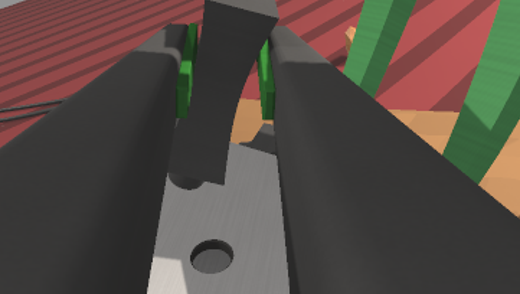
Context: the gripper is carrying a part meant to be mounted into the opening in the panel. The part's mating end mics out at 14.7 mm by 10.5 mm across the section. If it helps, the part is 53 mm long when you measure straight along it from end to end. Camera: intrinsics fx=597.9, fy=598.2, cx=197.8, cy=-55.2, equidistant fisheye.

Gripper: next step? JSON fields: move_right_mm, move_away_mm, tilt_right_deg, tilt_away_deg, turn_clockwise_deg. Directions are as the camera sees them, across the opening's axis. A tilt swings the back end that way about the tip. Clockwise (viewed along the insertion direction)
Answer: {"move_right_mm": 7.4, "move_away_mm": -3.3, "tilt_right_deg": -14, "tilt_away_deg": 3, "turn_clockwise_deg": 9}
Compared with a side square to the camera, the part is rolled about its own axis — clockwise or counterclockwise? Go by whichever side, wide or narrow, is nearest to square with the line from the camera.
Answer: Counterclockwise
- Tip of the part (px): (185, 174)
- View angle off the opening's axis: 51.2°
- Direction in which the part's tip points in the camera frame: [-0.25, 0.95, 0.20]
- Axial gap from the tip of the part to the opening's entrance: 25.2 mm
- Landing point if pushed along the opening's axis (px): (185, 248)
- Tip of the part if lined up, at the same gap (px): (214, 181)
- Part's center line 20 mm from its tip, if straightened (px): (186, 106)
